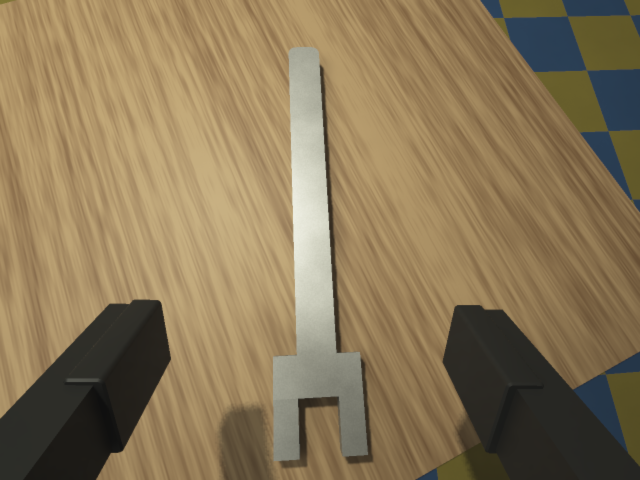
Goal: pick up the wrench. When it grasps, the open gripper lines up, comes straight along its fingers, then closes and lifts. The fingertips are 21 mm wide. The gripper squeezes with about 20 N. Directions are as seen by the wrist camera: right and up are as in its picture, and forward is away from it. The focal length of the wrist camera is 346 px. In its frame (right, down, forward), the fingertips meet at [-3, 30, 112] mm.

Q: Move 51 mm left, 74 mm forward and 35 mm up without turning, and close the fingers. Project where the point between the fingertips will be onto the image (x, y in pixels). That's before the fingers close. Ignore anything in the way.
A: [218, 230]

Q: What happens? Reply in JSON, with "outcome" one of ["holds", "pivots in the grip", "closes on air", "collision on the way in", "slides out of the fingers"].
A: {"outcome": "collision on the way in"}

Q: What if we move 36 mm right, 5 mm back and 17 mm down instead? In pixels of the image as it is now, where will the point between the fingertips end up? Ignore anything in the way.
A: [424, 393]

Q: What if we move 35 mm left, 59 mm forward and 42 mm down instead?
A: [241, 385]
